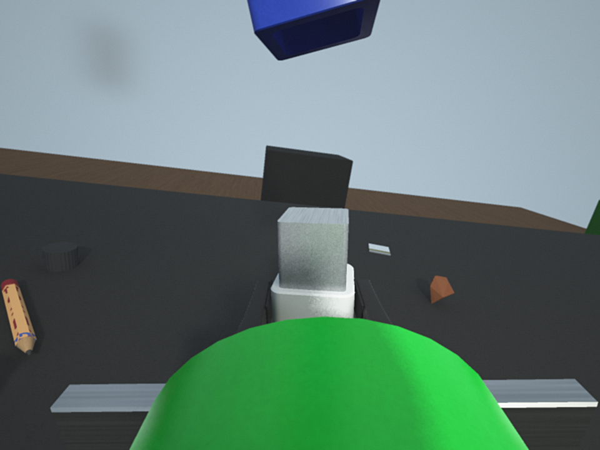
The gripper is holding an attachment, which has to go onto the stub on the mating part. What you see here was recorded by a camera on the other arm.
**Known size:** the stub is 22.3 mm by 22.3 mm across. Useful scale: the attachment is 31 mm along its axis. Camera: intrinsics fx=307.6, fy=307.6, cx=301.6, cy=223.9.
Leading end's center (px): [319, 34]
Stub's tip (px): [315, 214]
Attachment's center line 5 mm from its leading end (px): [316, 15]
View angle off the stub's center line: 77 degrees
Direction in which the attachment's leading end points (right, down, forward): [0.21, 0.95, 0.24]
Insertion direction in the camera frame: [0.00, 0.97, 0.26]
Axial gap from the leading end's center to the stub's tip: 54 mm
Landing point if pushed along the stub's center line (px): [318, 216]
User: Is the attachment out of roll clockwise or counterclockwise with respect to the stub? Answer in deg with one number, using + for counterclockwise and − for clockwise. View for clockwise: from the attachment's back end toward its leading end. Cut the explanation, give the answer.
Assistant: 1
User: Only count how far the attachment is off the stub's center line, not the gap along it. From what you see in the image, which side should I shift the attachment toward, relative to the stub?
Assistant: The left
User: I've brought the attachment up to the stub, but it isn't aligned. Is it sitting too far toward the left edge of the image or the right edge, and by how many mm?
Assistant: The right edge, 1 mm
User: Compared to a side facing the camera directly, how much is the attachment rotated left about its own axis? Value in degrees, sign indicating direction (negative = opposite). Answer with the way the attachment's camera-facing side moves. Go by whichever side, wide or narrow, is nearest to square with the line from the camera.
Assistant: 1
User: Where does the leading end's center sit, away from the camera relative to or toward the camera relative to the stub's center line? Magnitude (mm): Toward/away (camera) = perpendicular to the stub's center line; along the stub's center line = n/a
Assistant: 2 mm toward
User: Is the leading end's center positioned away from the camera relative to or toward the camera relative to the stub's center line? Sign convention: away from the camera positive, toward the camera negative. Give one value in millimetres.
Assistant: -2
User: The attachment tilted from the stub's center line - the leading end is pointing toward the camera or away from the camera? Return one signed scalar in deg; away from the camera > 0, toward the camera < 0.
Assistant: 0
